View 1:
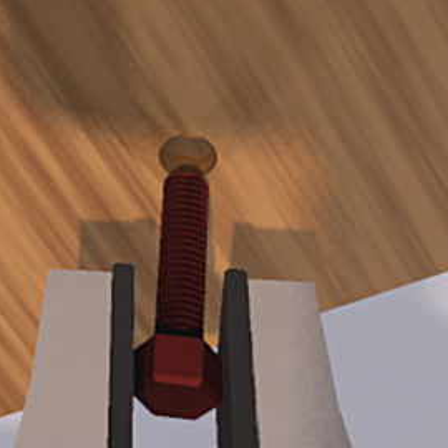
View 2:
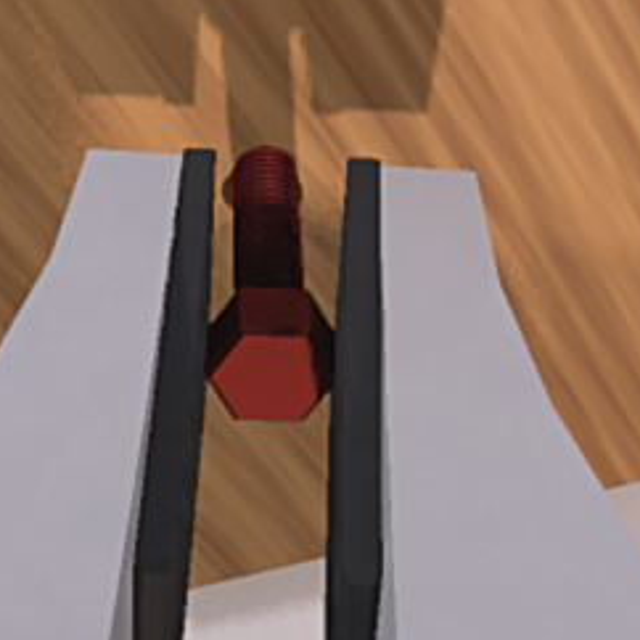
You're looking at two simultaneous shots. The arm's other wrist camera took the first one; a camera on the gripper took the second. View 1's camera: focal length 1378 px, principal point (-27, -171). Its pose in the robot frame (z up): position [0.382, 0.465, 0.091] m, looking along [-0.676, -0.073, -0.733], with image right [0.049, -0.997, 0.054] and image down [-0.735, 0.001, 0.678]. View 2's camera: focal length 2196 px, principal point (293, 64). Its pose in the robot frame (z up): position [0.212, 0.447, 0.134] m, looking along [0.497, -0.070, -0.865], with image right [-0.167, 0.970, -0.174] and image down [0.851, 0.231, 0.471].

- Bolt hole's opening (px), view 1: (188, 157)
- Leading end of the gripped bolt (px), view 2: (264, 172)
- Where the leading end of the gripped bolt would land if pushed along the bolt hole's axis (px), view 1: (185, 179)
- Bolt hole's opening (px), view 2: (262, 192)
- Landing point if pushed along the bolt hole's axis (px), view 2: (265, 164)
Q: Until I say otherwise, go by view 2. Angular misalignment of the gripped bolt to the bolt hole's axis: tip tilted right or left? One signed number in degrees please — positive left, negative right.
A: 3.2
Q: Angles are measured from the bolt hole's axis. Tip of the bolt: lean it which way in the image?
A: Right
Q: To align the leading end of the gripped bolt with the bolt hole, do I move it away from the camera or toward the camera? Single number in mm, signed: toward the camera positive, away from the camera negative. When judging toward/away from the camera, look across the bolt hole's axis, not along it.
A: -2.5
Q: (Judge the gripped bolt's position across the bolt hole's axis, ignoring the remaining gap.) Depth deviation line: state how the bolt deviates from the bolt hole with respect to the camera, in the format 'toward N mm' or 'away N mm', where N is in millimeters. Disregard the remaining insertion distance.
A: toward 2.5 mm
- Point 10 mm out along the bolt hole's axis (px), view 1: (191, 242)
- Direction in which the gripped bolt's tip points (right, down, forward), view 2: [-0.03, -0.51, 0.86]
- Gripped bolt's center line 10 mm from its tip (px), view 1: (180, 290)
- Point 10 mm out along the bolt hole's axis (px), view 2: (253, 324)
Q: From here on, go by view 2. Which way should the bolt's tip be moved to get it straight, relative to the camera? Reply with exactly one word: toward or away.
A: toward
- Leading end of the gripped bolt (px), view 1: (186, 184)
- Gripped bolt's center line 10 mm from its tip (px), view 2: (268, 273)
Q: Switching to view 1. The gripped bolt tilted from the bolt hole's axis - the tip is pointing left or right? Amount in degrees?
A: 4.2 degrees right
